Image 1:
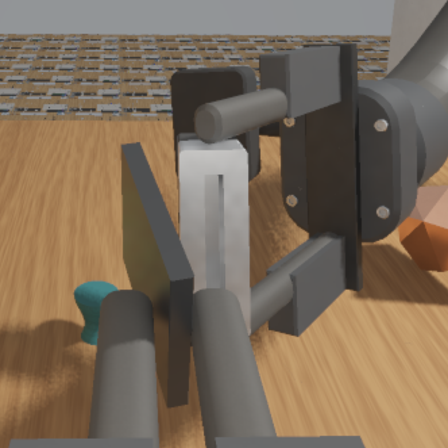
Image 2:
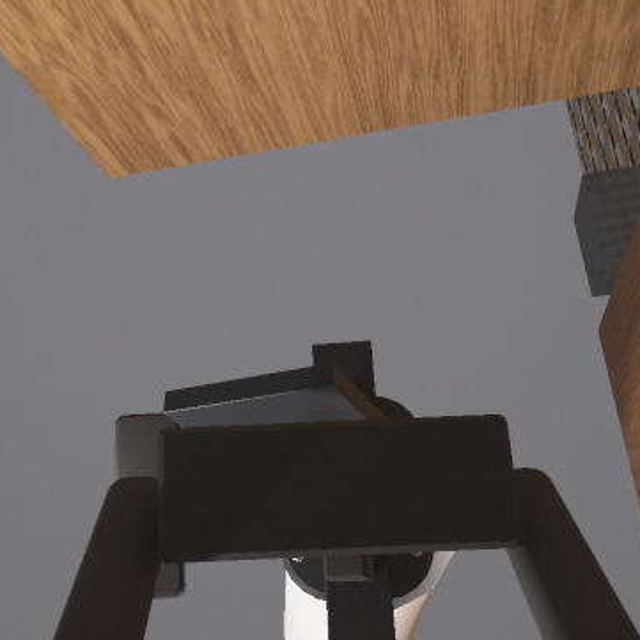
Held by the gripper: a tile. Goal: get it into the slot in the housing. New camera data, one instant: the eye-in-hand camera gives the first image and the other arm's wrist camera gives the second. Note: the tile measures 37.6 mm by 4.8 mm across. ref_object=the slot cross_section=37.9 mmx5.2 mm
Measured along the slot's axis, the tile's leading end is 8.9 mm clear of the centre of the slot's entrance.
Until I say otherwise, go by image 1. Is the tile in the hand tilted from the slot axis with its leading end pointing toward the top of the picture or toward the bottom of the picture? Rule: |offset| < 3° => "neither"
Up
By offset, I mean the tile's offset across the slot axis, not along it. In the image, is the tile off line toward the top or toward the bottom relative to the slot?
Toward the top
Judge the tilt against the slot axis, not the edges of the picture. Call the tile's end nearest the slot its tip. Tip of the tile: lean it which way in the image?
Right
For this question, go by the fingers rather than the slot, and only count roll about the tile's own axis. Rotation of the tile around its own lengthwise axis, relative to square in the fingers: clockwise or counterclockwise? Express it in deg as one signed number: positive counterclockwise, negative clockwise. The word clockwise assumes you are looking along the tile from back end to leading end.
-1
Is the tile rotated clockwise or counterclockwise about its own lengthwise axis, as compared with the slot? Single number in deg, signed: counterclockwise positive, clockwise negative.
2
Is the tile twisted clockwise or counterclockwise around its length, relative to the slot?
Counterclockwise
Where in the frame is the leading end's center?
(130, 202)
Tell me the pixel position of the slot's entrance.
(215, 244)
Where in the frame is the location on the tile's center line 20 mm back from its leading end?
(149, 256)
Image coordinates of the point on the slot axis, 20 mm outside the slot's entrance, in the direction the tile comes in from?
(221, 268)
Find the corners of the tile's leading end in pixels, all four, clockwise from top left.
(120, 144), (139, 141), (140, 255), (122, 258)
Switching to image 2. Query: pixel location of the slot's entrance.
(322, 501)
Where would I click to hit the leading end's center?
(244, 388)
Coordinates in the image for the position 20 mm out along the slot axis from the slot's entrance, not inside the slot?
(316, 506)
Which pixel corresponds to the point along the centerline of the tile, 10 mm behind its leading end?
(267, 407)
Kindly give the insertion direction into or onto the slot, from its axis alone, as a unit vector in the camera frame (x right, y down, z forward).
[0.00, -0.37, -0.93]
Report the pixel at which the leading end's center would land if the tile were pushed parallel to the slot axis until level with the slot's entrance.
(243, 380)
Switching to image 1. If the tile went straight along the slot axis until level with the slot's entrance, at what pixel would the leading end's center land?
(132, 195)
